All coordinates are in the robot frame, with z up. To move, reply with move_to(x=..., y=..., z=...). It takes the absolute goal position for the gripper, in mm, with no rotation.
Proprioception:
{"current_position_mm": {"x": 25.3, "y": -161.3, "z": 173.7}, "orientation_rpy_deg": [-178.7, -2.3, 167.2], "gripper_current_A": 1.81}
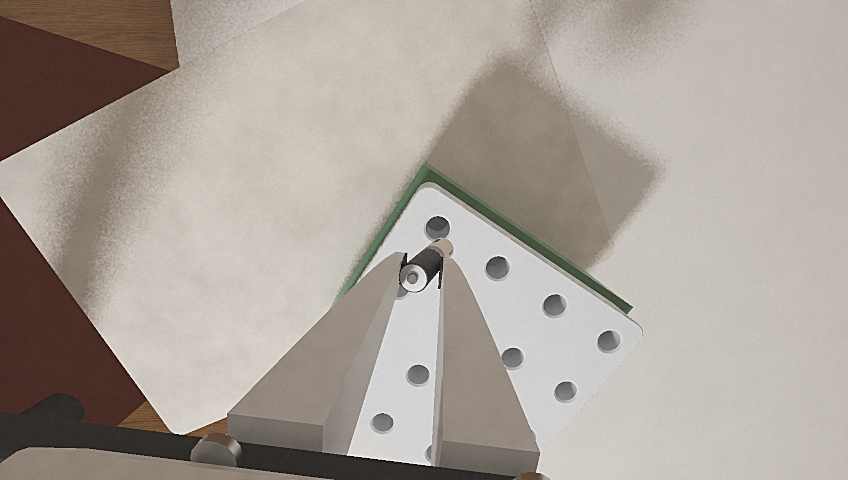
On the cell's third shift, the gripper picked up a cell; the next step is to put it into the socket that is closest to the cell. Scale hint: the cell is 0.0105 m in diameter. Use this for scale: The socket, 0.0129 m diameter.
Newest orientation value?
[-178.7, -2.3, 167.2]
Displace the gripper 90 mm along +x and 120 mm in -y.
move_to(x=115.3, y=-281.3, z=173.7)
